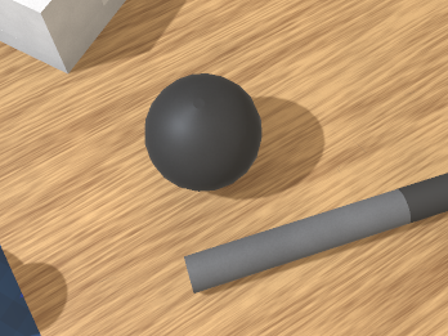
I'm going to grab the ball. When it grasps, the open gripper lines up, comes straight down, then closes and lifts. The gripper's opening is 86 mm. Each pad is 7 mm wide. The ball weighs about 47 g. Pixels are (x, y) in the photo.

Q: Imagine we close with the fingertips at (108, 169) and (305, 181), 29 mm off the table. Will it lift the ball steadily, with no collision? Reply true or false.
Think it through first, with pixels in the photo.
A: Way in: clear.
The fingers overlap it by 15 mm from their tips.
They meet a corner or a slope.
That's too steep for friction to hold.
Answer: false
